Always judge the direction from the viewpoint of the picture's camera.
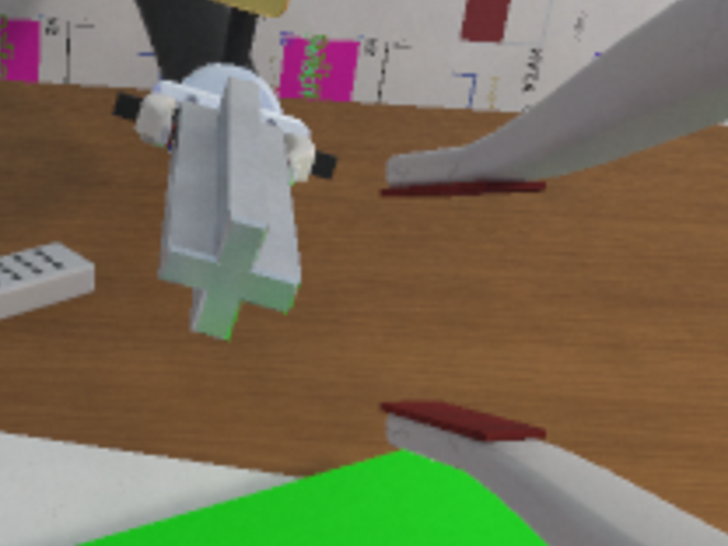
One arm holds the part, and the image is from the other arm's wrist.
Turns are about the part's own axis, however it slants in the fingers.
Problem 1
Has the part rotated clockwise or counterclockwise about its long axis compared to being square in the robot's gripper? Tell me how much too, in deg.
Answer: 0°
